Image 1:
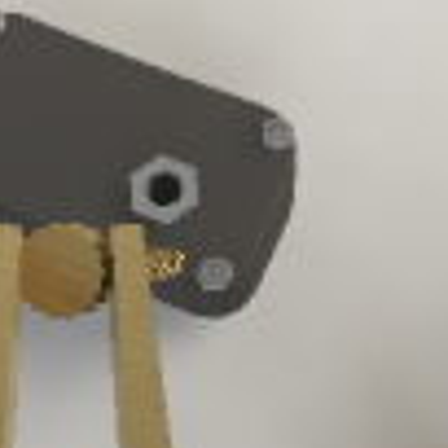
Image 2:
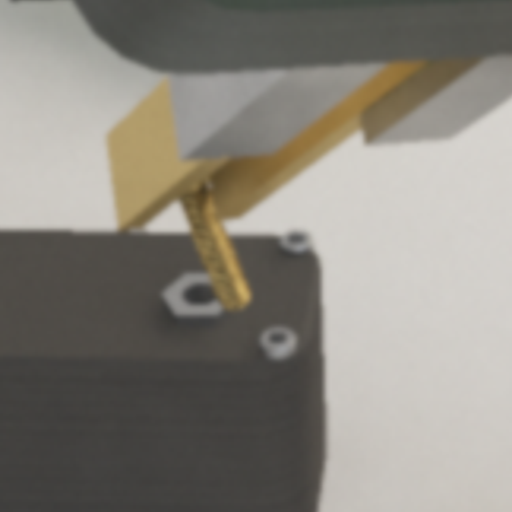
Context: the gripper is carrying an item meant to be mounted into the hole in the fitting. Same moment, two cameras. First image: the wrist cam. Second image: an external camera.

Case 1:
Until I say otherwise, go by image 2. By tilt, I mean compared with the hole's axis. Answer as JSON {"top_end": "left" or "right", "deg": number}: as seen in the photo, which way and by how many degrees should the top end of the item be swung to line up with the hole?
{"top_end": "right", "deg": 12}

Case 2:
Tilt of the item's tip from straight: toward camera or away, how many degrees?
Away, 15°

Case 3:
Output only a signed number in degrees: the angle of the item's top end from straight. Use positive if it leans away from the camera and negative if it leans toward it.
-15

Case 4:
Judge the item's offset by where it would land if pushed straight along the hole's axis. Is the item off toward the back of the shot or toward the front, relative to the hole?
Toward the front

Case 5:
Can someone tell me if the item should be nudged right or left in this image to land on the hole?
It should be nudged left.

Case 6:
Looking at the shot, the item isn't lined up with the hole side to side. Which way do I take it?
Left

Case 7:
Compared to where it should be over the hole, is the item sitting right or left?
right
